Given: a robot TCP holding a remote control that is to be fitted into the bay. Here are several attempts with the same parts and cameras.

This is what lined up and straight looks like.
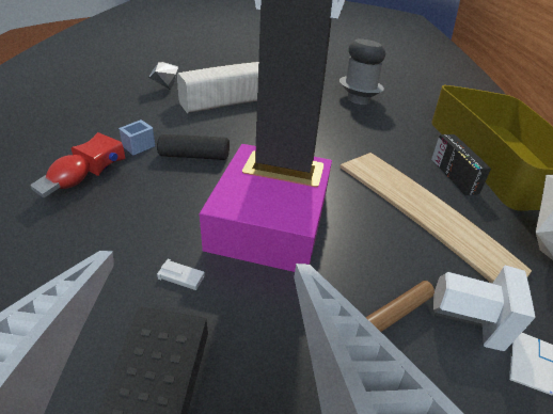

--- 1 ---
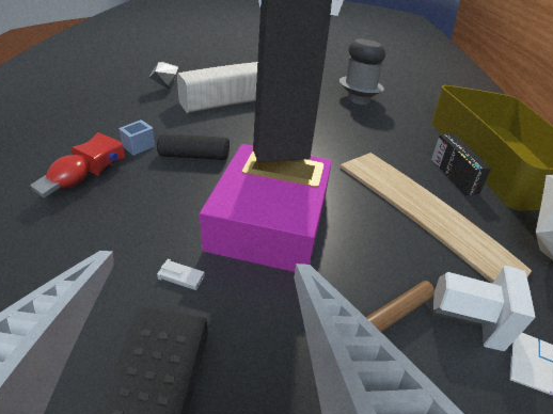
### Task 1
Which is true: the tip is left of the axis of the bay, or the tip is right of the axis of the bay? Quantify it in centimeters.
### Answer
Left, 0.3 cm

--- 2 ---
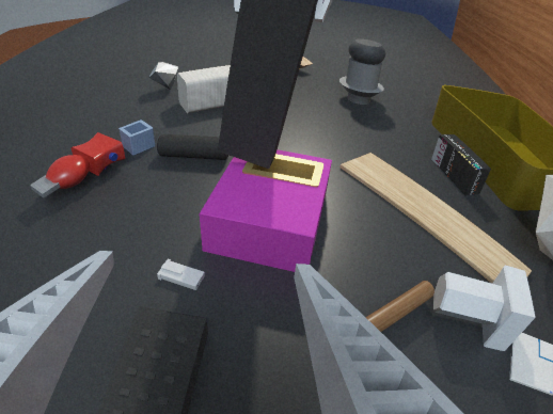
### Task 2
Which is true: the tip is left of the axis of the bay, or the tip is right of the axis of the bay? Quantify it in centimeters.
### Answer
Left, 2.8 cm

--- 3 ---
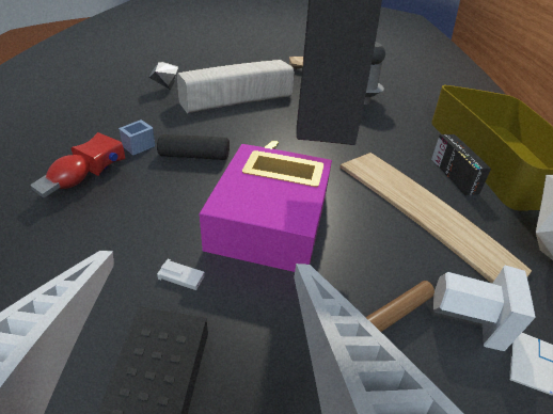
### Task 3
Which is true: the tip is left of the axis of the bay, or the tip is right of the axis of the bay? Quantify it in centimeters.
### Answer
Right, 2.6 cm

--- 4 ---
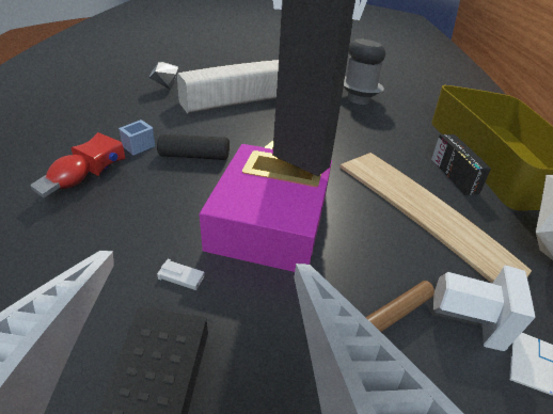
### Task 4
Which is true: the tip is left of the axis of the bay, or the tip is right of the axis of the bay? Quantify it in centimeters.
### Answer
Right, 1.2 cm
